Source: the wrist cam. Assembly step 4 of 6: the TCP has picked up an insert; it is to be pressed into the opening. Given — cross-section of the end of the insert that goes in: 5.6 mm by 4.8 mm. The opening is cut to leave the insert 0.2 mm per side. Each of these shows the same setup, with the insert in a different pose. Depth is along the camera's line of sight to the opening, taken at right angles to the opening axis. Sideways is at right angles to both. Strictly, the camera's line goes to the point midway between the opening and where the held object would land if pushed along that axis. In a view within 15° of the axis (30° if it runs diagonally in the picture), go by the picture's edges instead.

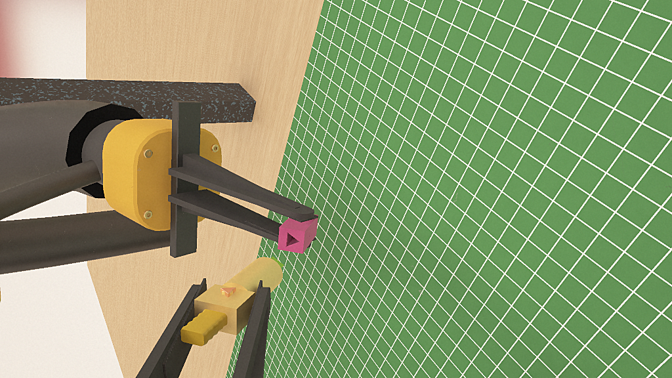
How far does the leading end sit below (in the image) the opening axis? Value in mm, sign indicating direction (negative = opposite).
2

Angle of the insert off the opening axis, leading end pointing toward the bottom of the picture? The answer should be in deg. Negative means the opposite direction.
1
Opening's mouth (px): (291, 240)

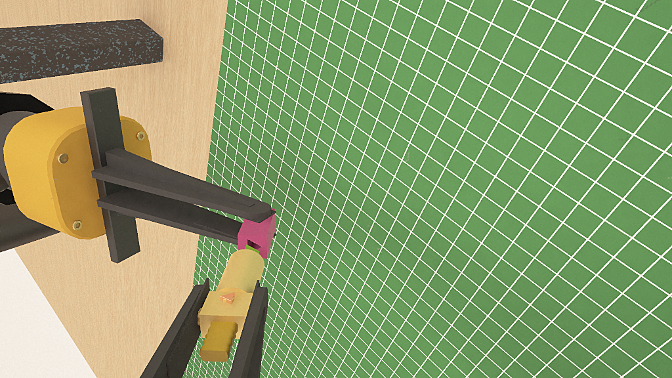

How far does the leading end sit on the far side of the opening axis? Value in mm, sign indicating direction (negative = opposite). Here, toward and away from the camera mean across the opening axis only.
0

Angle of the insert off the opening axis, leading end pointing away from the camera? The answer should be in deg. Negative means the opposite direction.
0
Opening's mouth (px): (252, 246)

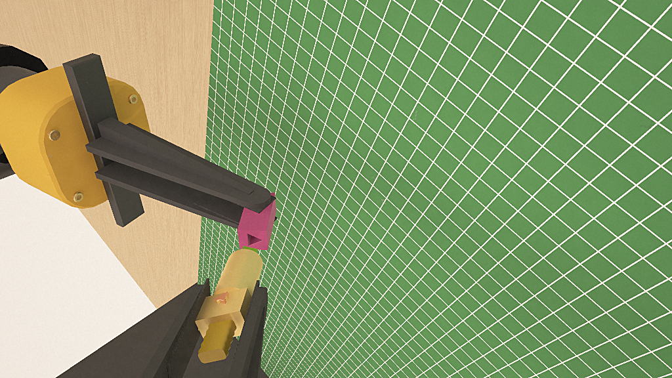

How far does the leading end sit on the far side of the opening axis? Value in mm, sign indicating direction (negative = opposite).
2

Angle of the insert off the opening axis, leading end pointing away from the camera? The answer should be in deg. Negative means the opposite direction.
13
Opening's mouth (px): (252, 240)

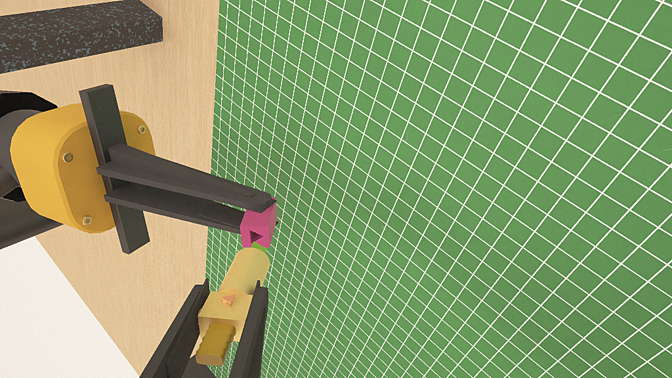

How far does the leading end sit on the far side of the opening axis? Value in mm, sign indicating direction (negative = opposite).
-2
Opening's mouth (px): (255, 237)

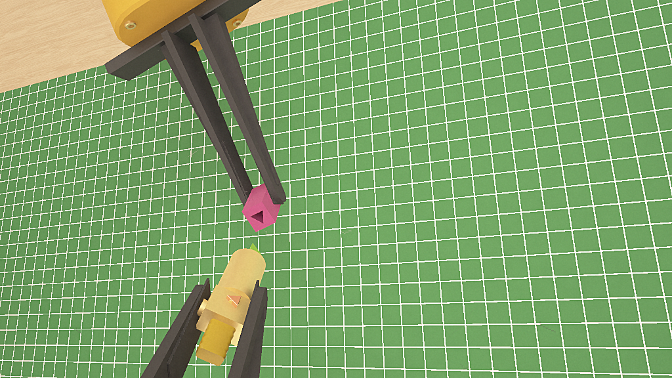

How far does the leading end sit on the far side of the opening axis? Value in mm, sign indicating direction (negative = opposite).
1

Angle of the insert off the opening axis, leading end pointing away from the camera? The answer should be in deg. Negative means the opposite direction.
-2
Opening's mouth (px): (258, 217)

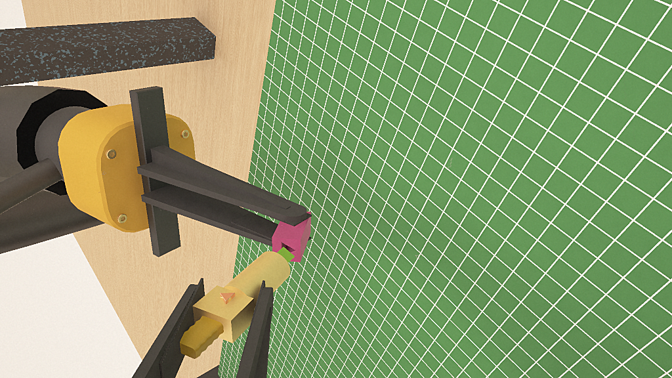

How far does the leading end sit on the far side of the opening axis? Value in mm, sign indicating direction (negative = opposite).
-2

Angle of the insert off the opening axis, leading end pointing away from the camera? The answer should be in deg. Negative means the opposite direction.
-8
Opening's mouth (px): (286, 249)

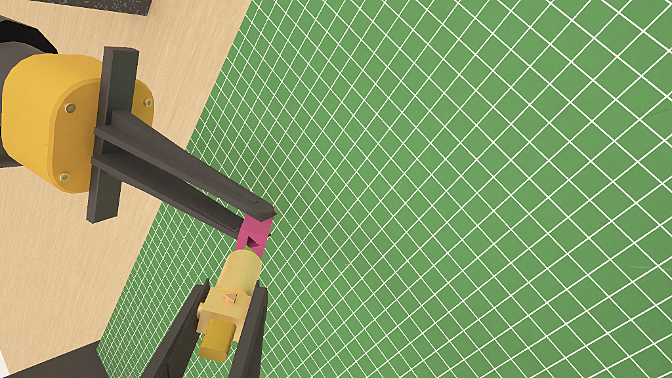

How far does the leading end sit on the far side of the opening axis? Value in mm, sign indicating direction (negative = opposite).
0

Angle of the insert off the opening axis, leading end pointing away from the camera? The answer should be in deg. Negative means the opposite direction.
1
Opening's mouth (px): (251, 243)

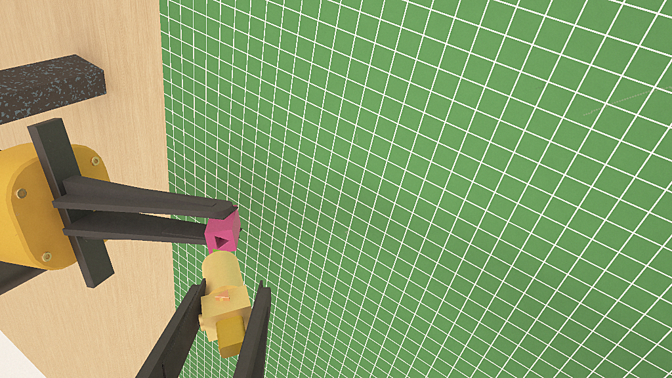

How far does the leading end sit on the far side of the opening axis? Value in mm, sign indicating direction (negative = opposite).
-3

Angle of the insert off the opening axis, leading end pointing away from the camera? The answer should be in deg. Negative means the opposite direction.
4
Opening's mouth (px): (220, 242)
